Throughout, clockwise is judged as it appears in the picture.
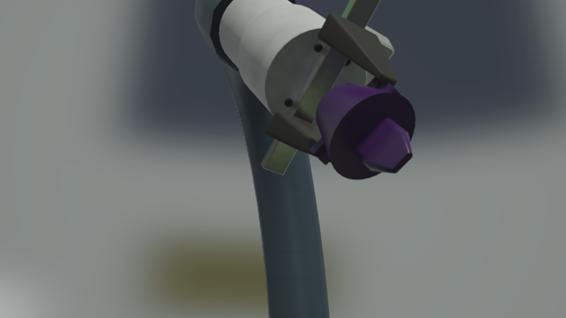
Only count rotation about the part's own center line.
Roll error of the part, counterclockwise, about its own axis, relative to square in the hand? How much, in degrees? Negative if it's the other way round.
-18
